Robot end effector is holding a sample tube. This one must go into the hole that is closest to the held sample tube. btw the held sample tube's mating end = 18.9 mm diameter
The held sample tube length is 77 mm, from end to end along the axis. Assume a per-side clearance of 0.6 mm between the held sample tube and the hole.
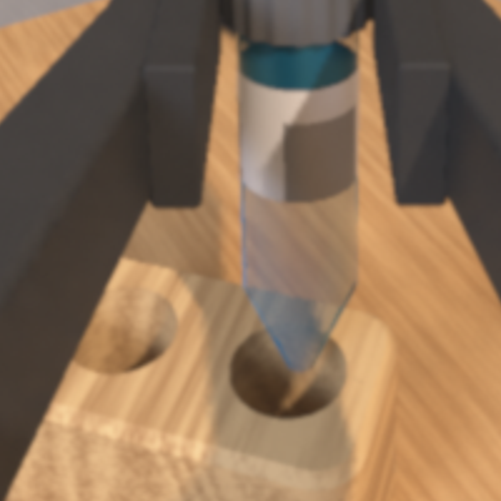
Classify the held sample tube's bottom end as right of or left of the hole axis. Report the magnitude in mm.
2.2 mm right

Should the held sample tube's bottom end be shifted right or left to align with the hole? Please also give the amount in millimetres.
2.2 mm left

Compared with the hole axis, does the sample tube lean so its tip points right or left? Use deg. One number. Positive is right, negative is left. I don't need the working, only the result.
-1

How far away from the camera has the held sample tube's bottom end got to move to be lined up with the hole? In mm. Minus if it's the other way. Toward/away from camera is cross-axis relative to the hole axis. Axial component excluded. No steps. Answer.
-1.1

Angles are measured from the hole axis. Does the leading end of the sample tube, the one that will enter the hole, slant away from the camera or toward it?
toward

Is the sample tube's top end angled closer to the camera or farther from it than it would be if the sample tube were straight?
It's angled farther from the camera.

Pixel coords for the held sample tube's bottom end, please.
(300, 361)

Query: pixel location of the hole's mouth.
(288, 368)

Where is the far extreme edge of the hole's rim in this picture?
(286, 323)

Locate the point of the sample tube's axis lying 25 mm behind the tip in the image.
(299, 237)

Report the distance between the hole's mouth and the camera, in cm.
20.6 cm

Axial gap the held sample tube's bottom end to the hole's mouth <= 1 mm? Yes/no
yes

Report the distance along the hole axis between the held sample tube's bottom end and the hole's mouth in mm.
0.4 mm

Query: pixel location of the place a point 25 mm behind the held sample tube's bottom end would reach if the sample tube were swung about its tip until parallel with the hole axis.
(297, 247)

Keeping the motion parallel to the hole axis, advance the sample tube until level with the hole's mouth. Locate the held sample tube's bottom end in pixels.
(300, 363)
